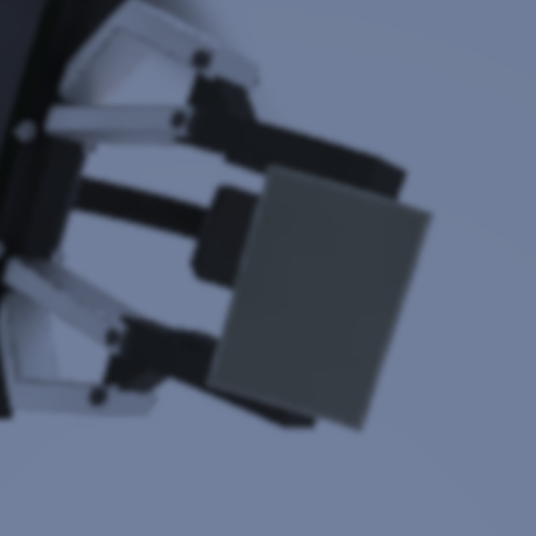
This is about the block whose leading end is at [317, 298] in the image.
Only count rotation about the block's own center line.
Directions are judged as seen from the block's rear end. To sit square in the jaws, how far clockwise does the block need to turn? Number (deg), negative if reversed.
-2
